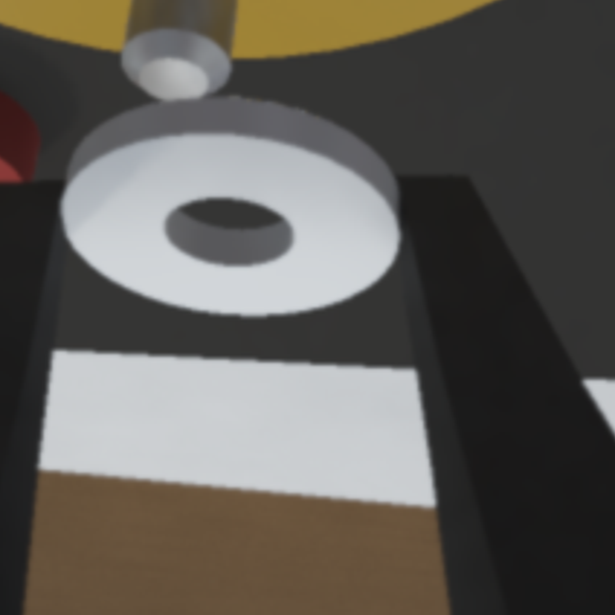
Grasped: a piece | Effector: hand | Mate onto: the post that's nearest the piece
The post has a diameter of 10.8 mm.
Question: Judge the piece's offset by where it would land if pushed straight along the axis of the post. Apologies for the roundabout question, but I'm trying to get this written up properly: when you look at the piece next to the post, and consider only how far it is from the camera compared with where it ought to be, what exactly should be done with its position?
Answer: Move it closer to the camera

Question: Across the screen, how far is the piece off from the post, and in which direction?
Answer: 7.0 mm to the right

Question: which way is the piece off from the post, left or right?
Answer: right

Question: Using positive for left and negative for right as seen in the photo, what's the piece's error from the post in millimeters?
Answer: -7.0 mm
